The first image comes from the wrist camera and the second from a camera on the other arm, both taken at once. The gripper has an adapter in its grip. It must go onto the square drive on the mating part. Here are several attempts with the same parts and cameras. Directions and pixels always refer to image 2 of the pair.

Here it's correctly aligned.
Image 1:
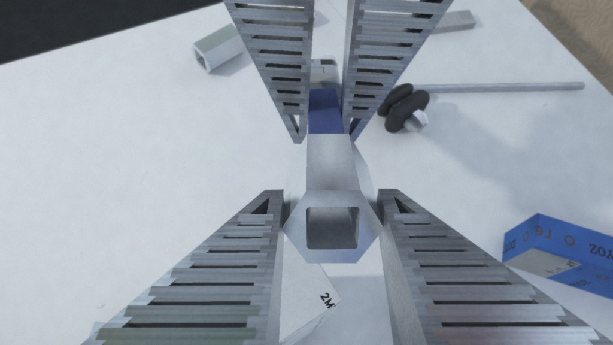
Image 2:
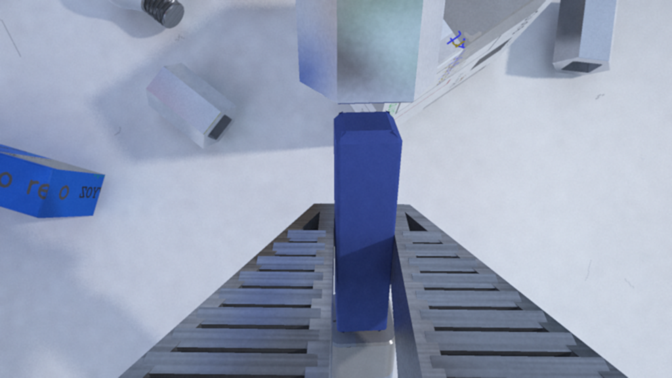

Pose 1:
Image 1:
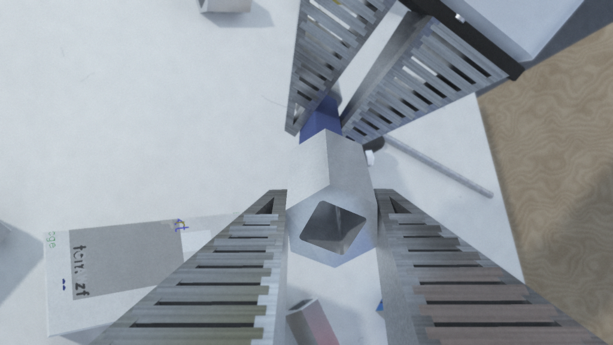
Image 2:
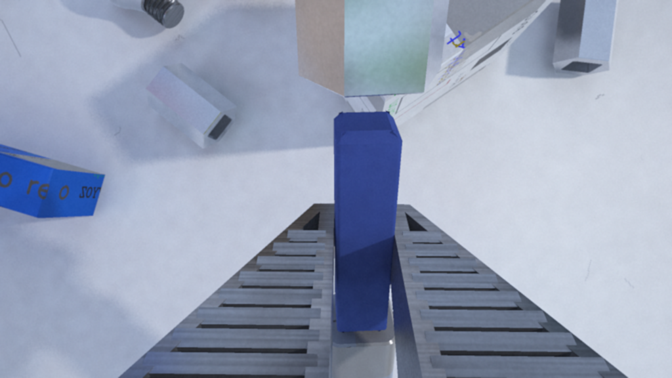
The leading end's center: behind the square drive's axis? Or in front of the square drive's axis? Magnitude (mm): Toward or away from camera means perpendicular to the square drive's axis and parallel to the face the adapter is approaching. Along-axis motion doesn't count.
In front, 3.3 mm
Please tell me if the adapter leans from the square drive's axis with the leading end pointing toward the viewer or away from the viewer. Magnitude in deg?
0°
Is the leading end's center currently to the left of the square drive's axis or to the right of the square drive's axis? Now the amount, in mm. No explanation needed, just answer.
Right, 0.5 mm
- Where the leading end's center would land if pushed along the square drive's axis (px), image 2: [368, 128]

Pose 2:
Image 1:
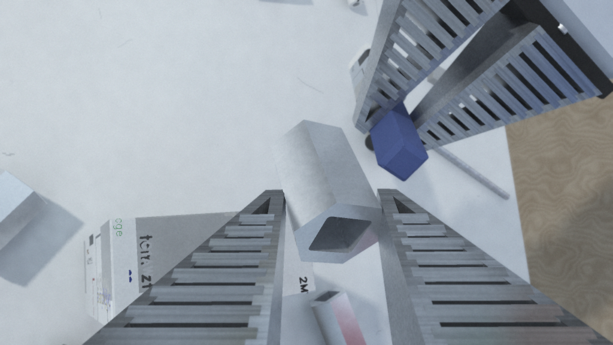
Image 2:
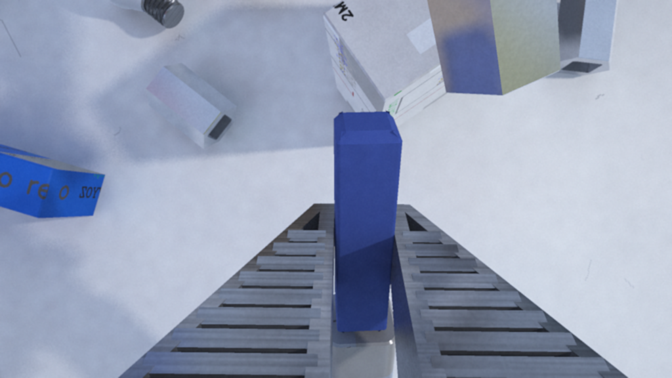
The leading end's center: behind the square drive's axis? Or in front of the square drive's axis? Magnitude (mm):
Behind, 20.4 mm
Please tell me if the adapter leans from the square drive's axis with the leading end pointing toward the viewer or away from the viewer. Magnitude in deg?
Away, 5°
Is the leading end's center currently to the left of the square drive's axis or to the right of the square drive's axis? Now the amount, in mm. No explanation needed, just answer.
Right, 25.6 mm
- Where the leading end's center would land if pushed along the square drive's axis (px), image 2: [494, 94]

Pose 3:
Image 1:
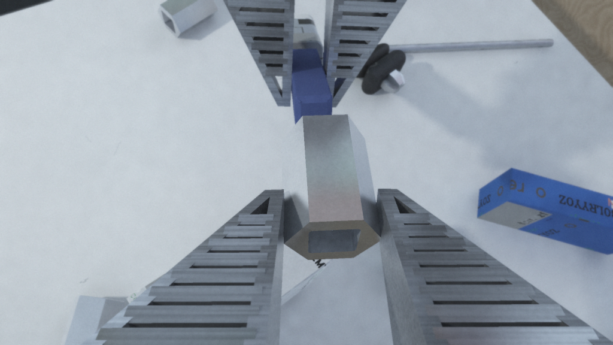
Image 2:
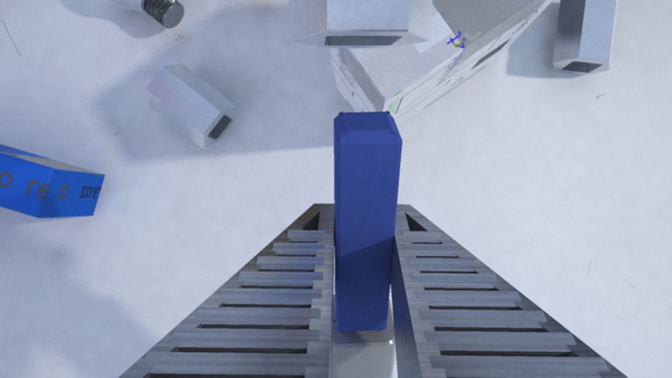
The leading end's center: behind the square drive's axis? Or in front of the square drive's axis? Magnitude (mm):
Behind, 0.9 mm
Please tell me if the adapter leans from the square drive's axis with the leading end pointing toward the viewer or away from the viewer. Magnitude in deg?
Toward, 22°
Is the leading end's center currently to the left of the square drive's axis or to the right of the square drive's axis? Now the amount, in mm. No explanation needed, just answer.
Left, 1.6 mm
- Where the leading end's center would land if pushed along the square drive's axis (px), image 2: [358, 118]

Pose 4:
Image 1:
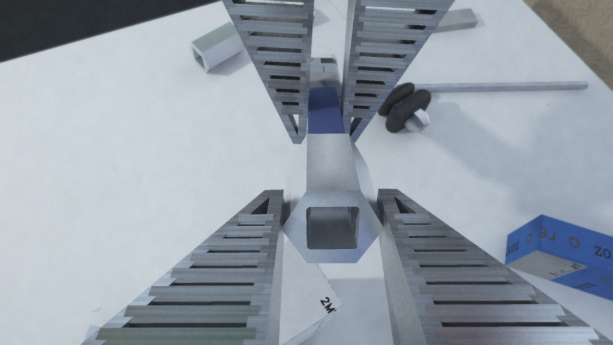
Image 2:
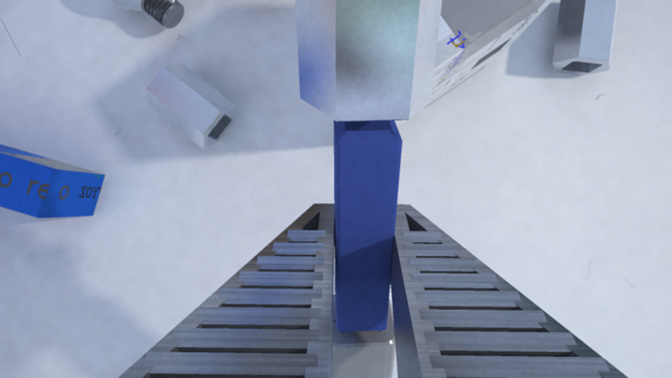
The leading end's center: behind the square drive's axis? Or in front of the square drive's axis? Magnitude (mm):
Behind, 1.7 mm
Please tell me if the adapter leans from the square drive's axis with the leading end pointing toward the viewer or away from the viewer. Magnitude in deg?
0°
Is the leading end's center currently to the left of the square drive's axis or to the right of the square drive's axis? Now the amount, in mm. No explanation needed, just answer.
Left, 0.3 mm
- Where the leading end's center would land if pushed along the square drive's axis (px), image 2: [365, 117]

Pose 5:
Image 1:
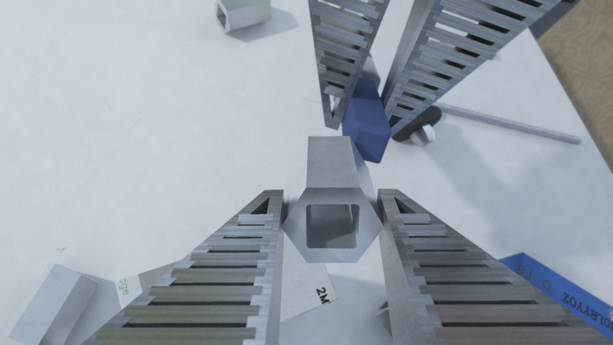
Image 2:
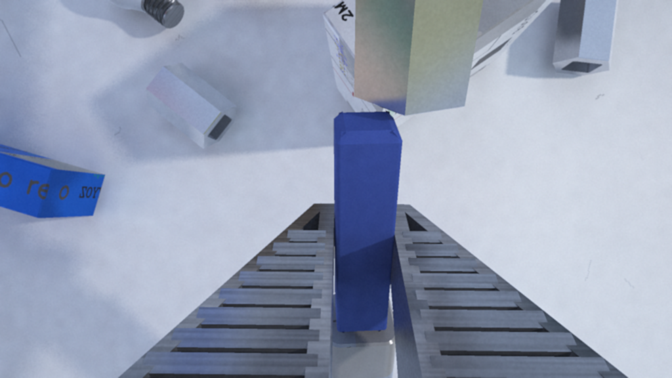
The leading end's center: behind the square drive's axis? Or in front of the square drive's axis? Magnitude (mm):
Behind, 11.5 mm
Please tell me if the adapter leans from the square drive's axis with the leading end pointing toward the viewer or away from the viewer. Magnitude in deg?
Away, 4°
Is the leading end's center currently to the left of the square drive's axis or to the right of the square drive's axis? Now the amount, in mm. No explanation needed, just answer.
Right, 8.6 mm
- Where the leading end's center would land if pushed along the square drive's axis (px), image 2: [409, 101]
